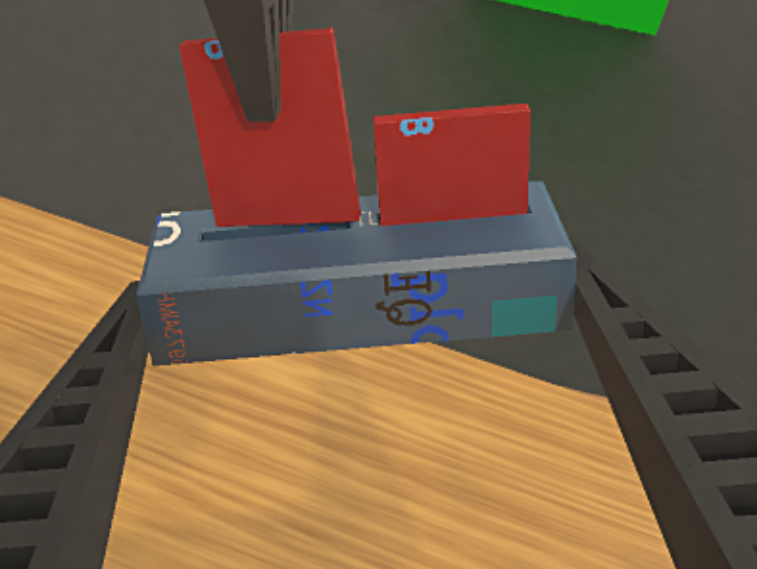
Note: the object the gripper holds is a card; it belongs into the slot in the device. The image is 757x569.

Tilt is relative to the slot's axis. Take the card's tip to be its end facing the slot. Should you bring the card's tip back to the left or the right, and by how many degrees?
The left, 2°
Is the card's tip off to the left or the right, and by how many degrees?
The right, 2°
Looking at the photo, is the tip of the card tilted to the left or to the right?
To the right.
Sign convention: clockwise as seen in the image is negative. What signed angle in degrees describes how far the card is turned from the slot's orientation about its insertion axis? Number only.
-10
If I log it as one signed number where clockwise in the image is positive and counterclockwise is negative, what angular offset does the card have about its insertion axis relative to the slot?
10°
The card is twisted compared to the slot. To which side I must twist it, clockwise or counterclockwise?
Counterclockwise
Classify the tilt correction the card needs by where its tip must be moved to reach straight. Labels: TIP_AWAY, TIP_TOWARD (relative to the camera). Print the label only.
TIP_AWAY
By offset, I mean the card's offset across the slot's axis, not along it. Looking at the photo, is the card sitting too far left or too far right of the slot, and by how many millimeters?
Too far right, 2.2 mm
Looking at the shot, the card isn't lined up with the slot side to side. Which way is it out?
Right
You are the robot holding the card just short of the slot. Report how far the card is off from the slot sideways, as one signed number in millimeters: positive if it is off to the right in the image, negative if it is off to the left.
+2.2 mm
